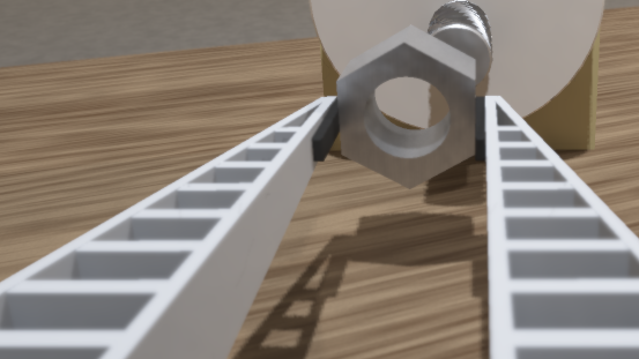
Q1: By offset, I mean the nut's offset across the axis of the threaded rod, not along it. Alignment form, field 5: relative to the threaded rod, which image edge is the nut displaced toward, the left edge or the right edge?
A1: Left edge

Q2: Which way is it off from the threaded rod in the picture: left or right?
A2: Left

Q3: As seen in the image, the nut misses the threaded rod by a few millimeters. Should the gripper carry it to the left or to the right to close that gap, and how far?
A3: To the right, 9.1 mm

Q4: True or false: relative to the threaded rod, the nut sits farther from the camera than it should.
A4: True
